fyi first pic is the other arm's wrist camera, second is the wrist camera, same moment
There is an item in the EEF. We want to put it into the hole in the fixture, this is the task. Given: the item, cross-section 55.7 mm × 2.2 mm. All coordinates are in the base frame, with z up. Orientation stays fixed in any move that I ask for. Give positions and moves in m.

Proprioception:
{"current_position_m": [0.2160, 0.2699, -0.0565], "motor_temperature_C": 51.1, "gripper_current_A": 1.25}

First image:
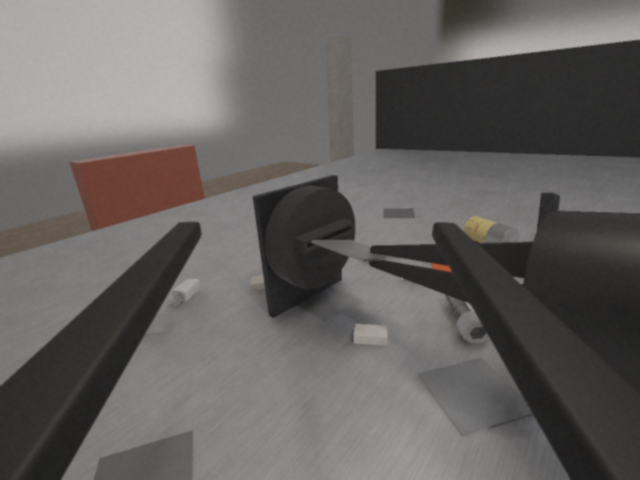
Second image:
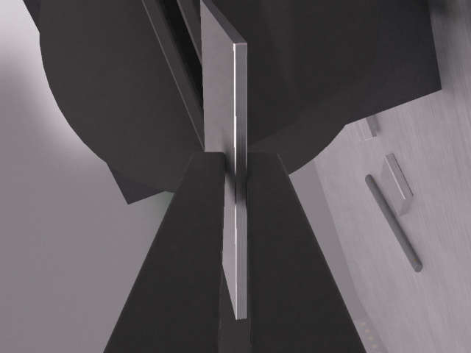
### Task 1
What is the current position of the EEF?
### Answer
[0.2160, 0.2699, -0.0565]
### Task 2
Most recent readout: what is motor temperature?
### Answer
51.1 C
